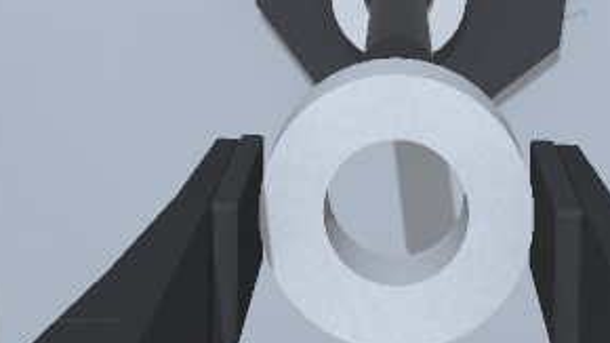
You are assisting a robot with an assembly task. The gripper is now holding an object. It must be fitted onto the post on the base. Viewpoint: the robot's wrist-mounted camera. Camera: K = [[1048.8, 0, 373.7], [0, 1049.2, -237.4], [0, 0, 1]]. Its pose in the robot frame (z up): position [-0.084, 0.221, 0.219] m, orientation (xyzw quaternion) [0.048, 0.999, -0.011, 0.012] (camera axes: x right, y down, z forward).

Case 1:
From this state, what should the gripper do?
It's lined up and straight, so guide it straight on.
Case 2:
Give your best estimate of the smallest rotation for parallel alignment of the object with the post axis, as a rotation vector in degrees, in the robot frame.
[0, 0, 0]
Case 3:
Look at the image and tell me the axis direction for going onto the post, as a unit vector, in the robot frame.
[0.00, 0.00, -1.00]
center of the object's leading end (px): x=396, y=187
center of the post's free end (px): x=397, y=71
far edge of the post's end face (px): x=397, y=107
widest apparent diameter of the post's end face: 73 px
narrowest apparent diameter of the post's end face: 71 px
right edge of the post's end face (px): x=434, y=72
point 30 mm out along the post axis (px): x=397, y=143
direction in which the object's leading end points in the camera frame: [0.02, 0.02, 1.00]
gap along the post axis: 43 mm
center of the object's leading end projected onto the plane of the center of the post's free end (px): x=397, y=71
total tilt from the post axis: 0.0°
